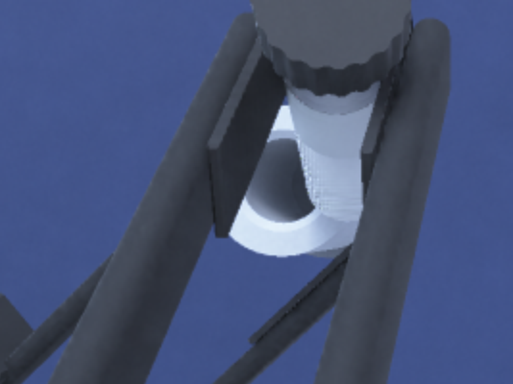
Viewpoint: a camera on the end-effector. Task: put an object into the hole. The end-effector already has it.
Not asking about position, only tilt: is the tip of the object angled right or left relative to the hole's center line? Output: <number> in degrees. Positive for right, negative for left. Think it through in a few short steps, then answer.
Tip at [348, 182]
50 mm back along its center line: [340, 91]
If it were straight, that would be at [274, 175]
The difference has a component of 62.3 px right
At about 9.6 px/mm, that's 62.3 / 9.6 = 6.5 mm
Its back end leans asin(6.5 / 50) = 7° that way, so its tip points left
=> -7
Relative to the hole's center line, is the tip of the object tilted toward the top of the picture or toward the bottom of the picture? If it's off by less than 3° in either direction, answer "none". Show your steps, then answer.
Tip at [348, 182]
50 mm back along its center line: [340, 91]
If it were straight, that would be at [274, 175]
The difference has a component of 84.4 px toward the top of the picture
At about 9.59 px/mm, that's 84.4 / 9.59 = 8.8 mm
Its back end leans asin(8.8 / 50) = 10° that way, so its tip points toward the bottom of the picture
=> down
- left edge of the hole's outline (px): [239, 180]
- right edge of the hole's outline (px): [325, 180]
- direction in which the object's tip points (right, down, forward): [-0.13, 0.25, 0.96]
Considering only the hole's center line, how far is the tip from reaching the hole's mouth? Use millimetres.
Unclear from nearly end-on: roughly 0 to 11 mm. A side view would settle it.
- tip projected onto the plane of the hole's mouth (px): [349, 182]
